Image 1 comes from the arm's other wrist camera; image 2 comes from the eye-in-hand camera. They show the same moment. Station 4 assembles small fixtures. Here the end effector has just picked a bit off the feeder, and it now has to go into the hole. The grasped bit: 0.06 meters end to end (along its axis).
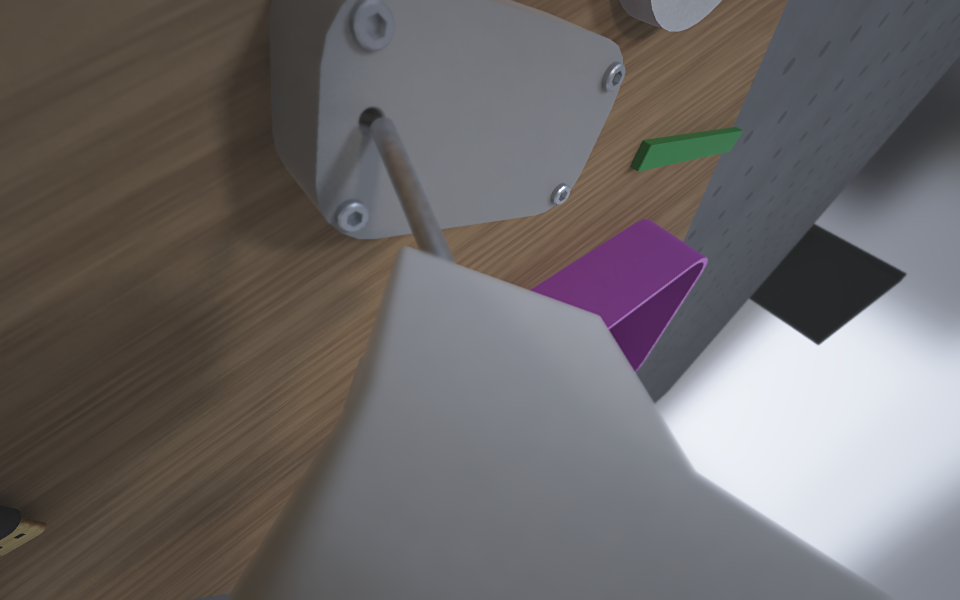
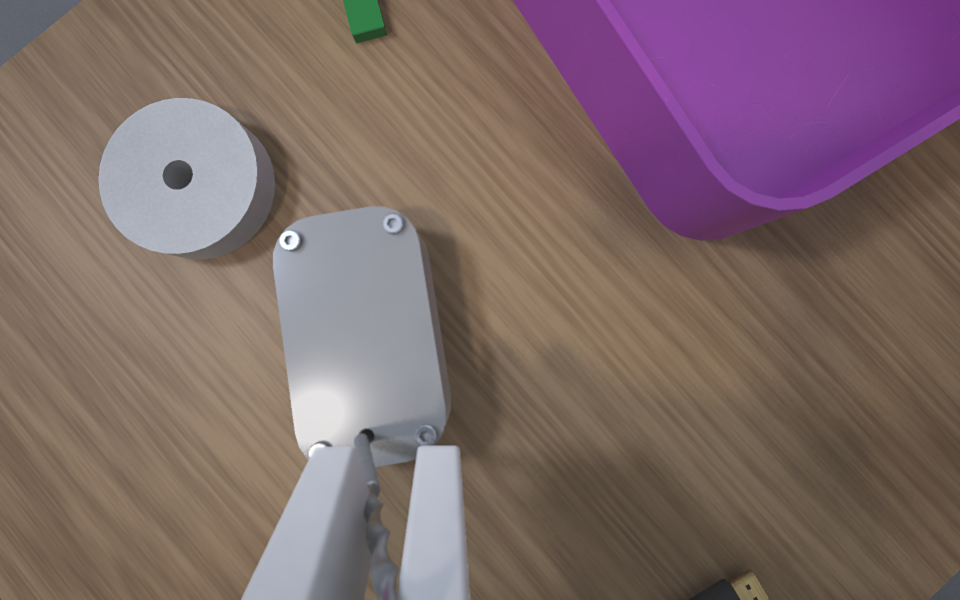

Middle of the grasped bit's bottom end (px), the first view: [381, 125]
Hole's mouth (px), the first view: [372, 122]
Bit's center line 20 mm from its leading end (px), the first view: [435, 251]
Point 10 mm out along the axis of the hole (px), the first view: [410, 156]
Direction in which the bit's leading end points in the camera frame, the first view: [-0.39, -0.86, 0.32]
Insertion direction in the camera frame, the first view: [-0.60, -0.63, 0.49]
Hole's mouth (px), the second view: [366, 436]
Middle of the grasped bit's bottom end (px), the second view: [361, 440]
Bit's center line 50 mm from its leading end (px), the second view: [386, 579]
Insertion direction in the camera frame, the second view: [0.01, 0.06, 1.00]
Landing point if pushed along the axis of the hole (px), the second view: [364, 437]
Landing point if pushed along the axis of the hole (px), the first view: [372, 117]

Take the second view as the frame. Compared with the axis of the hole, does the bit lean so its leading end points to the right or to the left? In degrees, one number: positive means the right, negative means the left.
-20

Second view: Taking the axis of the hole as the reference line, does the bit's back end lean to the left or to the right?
Right

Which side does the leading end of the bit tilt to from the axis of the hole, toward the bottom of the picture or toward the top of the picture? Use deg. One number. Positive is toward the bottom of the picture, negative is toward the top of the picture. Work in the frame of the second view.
-3

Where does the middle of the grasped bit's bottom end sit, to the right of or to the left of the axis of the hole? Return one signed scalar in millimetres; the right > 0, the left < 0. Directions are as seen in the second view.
-0.6

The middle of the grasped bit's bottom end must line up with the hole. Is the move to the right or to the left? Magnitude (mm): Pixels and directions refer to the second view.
Right, 0.6 mm
